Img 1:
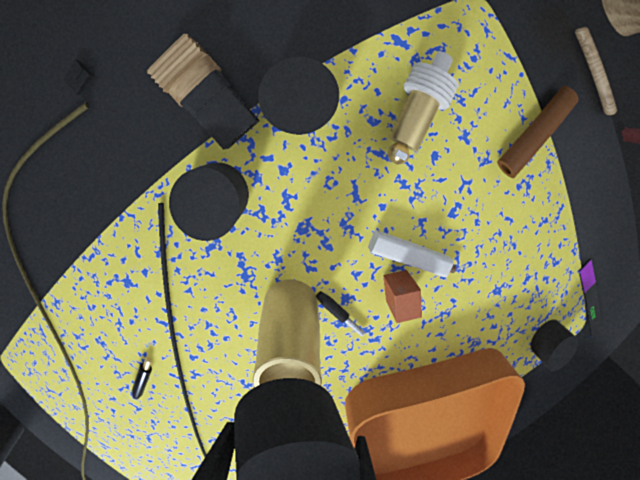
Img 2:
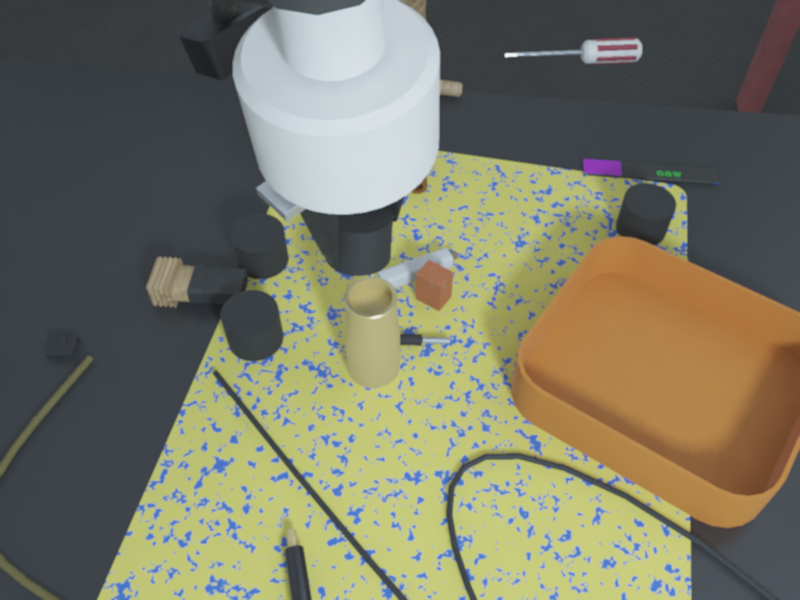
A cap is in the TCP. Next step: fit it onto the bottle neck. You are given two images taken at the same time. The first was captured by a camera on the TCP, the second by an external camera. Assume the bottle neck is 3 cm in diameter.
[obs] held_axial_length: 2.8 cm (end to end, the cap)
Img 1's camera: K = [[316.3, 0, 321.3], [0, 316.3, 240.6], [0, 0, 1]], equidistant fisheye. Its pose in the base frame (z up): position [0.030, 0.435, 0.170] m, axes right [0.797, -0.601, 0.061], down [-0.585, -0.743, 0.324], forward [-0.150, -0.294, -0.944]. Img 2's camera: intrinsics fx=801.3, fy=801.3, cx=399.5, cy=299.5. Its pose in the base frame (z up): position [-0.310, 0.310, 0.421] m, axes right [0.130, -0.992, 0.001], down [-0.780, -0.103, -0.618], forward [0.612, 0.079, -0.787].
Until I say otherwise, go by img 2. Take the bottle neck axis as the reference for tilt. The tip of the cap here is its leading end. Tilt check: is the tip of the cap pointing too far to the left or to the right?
left
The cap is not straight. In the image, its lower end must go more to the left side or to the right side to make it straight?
right
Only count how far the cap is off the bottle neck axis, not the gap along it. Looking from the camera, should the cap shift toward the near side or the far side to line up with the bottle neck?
Near side
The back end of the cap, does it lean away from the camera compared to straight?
Yes
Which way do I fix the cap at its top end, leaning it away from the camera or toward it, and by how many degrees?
Toward the camera, 10°
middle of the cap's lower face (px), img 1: [285, 416]
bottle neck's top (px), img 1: [287, 383]
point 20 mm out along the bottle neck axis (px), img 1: [285, 418]
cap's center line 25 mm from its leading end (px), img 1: [297, 471]
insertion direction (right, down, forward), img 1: [-0.06, -0.32, 0.94]
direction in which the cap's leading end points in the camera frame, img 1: [-0.23, -0.23, 0.95]
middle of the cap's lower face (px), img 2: [357, 255]
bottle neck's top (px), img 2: [370, 296]
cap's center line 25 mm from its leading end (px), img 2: [358, 217]
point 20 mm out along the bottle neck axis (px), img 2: [369, 273]
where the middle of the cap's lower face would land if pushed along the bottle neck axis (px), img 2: [359, 286]
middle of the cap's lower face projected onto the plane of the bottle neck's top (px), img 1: [287, 367]
